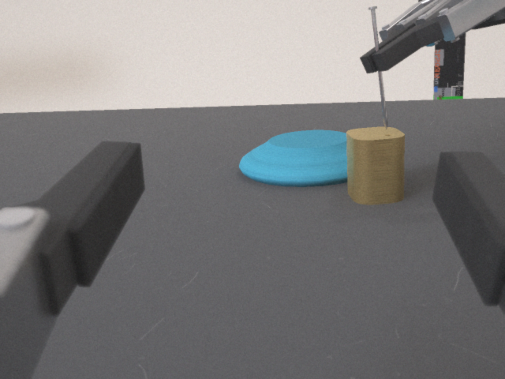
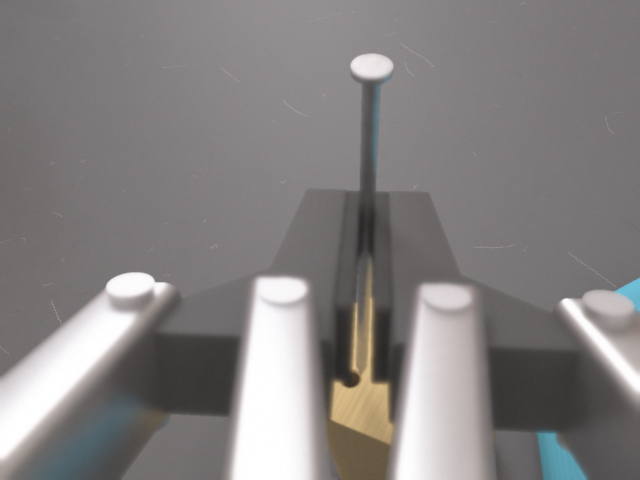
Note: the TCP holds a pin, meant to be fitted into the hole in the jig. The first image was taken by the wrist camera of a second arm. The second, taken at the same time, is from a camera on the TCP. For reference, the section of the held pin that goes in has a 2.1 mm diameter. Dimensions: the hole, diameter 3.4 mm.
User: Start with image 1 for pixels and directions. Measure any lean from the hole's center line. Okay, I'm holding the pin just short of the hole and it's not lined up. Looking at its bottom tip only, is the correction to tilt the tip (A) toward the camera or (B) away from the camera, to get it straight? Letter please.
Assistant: B
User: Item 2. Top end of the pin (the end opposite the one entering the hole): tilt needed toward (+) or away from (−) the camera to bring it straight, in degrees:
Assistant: 5°
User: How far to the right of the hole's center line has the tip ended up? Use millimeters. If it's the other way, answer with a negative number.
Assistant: -1.1
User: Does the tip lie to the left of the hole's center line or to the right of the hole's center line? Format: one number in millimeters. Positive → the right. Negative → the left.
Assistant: -1.1
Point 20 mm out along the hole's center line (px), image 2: (334, 317)
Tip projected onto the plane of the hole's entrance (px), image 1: (386, 134)
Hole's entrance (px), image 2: (350, 378)
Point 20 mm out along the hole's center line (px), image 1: (388, 98)
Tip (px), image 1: (386, 129)
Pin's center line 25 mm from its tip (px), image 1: (381, 83)
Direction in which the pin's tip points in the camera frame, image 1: [0.16, 0.97, 0.19]
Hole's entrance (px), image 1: (388, 135)
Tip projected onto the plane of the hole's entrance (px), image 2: (363, 380)
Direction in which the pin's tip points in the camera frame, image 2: [0.02, 0.67, 0.74]
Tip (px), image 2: (361, 374)
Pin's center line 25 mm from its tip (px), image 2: (364, 288)
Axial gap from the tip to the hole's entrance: 2.5 mm
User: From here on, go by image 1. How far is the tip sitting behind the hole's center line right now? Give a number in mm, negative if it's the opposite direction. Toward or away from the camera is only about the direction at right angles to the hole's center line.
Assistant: 2.2
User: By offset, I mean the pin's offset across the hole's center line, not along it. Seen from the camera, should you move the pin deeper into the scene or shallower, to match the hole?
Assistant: Shallower
